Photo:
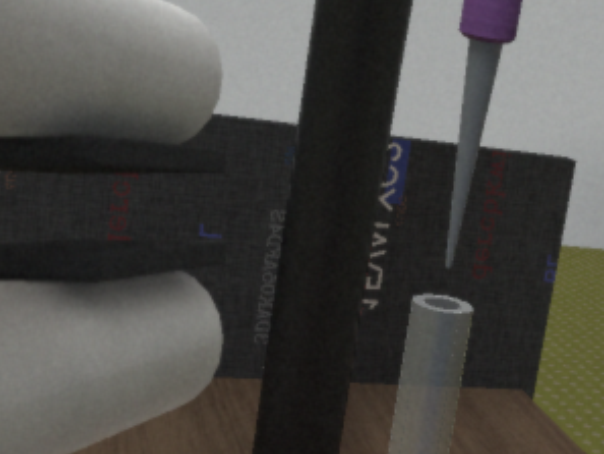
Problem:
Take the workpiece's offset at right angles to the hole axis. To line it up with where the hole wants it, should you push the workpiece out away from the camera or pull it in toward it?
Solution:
Push out

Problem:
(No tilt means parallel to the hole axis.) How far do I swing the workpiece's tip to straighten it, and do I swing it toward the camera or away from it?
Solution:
7°, toward the camera
